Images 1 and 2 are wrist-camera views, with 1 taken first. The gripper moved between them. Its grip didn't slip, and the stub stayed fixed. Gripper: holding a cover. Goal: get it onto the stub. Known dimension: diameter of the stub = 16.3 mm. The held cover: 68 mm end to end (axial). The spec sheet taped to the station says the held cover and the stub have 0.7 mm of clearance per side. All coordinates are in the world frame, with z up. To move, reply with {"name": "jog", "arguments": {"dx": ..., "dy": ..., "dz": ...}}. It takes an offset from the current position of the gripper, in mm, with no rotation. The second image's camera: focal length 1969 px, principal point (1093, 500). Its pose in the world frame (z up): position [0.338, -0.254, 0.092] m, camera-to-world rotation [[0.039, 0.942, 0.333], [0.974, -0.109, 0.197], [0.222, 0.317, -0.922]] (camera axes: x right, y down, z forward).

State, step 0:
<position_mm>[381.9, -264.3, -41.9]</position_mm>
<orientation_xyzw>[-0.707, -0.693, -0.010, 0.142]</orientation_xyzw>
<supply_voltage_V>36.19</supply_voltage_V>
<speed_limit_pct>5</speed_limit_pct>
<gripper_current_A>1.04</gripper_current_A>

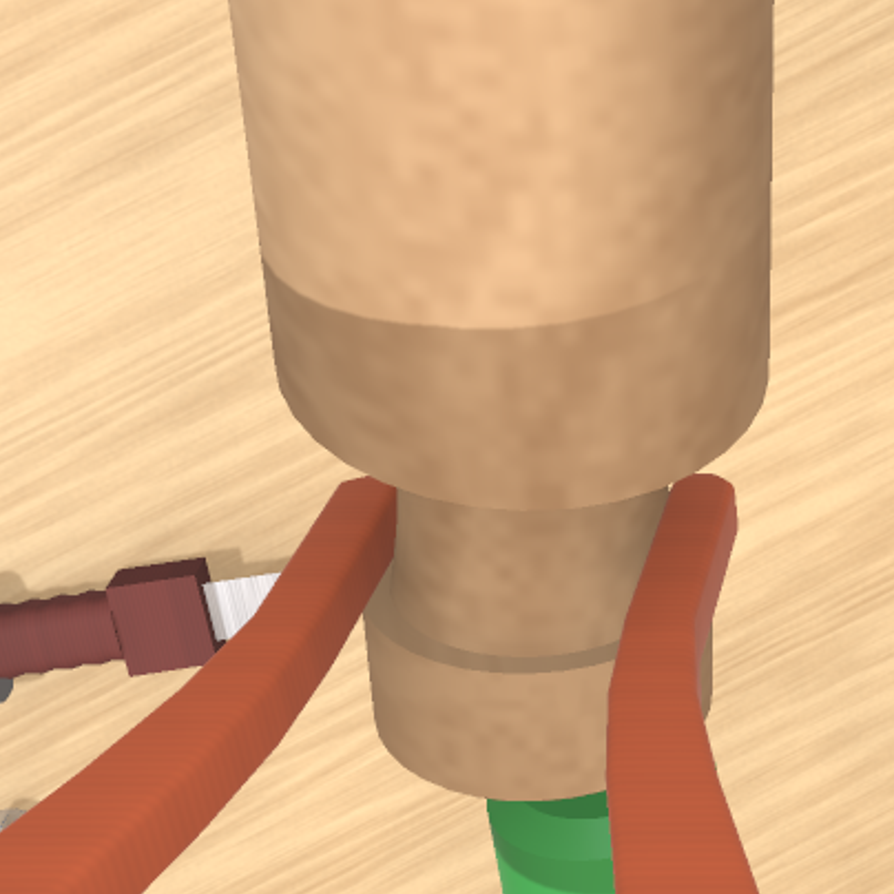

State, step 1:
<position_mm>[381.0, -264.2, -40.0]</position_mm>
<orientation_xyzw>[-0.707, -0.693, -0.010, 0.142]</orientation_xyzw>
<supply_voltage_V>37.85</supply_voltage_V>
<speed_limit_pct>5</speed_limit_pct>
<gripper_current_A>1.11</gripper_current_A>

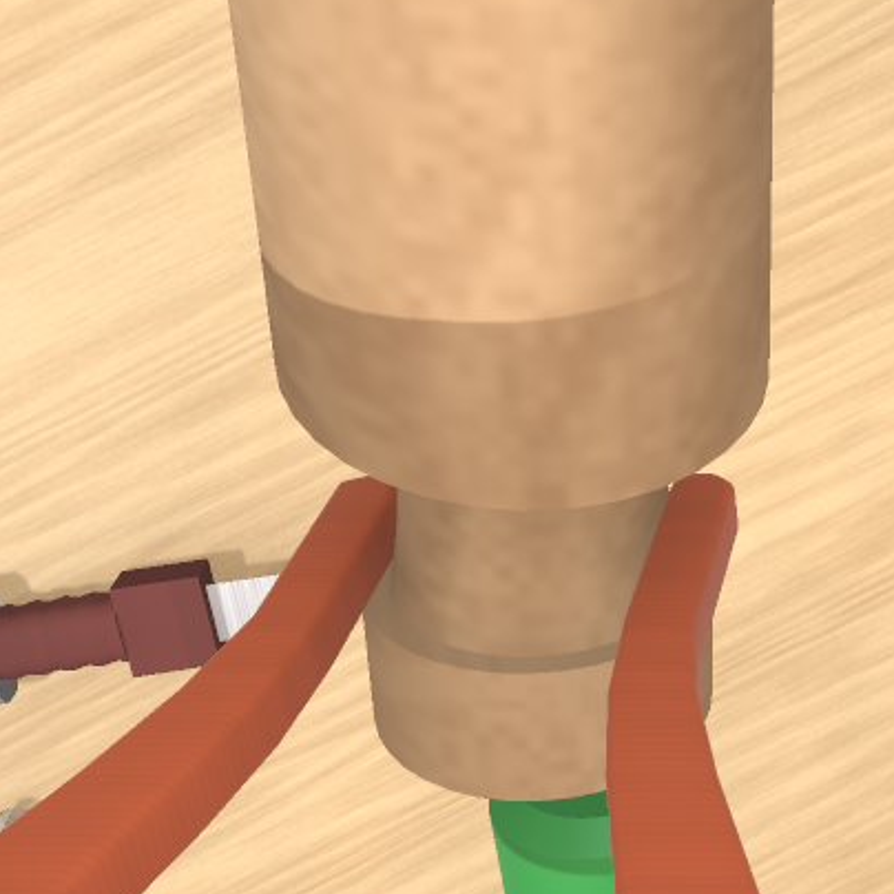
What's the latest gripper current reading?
1.11 A
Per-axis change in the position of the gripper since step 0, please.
[-0.9, 0.1, 1.9]
